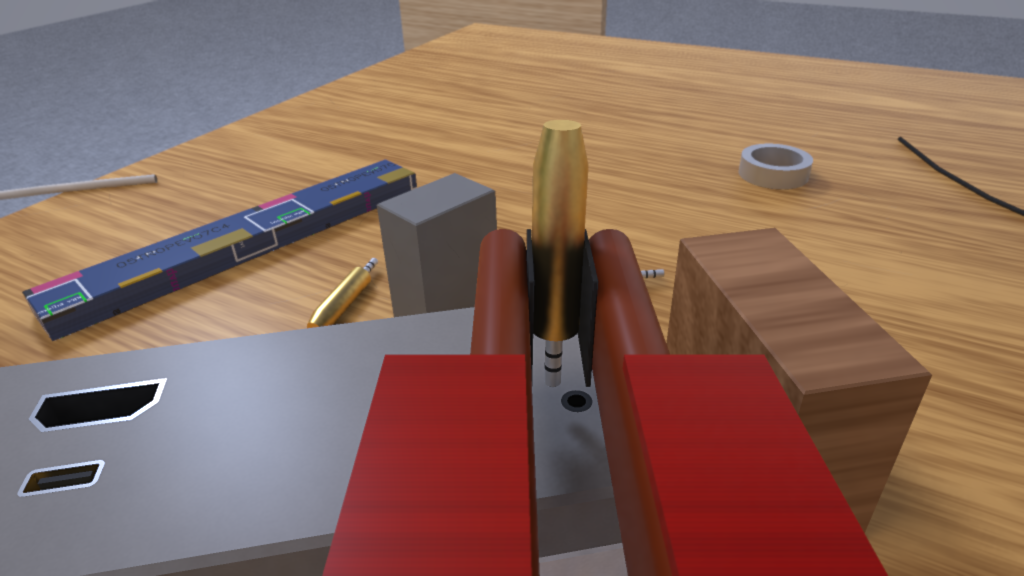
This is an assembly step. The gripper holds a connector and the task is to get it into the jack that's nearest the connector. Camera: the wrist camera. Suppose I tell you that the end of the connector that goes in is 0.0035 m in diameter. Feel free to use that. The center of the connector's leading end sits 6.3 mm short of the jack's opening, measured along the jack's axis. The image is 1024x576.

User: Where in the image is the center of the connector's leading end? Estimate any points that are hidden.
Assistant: [552, 383]

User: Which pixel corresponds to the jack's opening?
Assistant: [576, 401]

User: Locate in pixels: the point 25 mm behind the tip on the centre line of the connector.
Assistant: [556, 279]

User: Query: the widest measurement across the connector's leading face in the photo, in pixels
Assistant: 12

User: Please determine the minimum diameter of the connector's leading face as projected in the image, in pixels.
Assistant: 7

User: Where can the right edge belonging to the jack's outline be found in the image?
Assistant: [586, 401]

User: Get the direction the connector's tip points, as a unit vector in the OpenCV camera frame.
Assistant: [0.00, 0.87, 0.50]

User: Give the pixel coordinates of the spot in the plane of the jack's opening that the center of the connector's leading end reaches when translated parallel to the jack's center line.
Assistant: [552, 405]

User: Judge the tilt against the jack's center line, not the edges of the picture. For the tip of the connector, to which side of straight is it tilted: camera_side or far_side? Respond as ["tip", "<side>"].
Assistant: ["tip", "camera_side"]

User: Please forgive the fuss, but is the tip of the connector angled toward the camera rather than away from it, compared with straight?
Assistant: Yes

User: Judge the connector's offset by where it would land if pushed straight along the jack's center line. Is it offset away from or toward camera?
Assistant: Toward

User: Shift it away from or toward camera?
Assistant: Away
